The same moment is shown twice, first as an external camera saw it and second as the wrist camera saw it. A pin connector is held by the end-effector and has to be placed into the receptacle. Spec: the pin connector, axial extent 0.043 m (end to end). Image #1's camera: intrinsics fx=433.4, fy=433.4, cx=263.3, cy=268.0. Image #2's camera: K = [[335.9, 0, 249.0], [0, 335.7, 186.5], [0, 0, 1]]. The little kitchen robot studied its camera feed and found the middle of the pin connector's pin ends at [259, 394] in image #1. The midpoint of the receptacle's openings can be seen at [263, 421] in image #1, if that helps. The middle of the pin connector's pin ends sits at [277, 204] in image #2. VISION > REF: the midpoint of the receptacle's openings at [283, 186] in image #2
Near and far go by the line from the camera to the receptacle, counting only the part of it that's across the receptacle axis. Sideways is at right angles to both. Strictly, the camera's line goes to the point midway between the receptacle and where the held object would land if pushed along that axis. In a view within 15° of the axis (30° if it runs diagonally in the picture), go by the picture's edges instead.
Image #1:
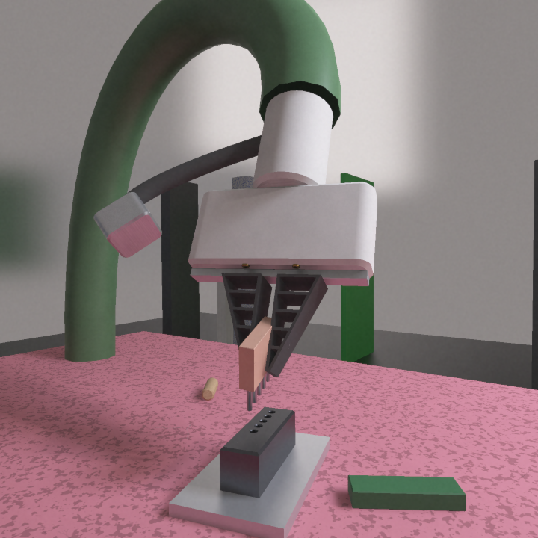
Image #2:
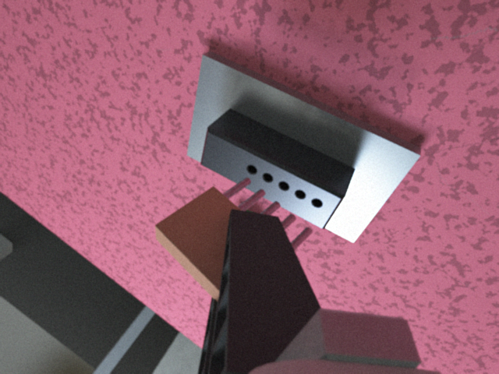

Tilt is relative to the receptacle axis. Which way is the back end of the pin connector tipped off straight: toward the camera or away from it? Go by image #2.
The back end is tipped away from the camera.

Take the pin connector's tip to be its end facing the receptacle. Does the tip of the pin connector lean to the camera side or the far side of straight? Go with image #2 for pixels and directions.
It leans to the camera side, by 9°.

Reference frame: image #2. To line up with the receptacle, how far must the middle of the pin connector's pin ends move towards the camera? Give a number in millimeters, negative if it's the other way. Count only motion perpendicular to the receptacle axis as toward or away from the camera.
-3.5

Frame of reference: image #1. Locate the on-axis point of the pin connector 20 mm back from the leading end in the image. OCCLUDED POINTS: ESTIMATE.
[259, 365]

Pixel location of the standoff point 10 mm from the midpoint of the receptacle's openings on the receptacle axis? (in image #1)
[263, 404]

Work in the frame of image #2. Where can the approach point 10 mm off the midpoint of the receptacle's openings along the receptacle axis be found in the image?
[275, 199]

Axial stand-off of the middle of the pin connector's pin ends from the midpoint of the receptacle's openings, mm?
15.6 mm

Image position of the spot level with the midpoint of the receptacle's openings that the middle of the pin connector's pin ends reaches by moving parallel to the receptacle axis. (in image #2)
[290, 182]

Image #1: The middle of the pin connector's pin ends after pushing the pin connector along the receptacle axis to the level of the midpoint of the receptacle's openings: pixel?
[259, 419]
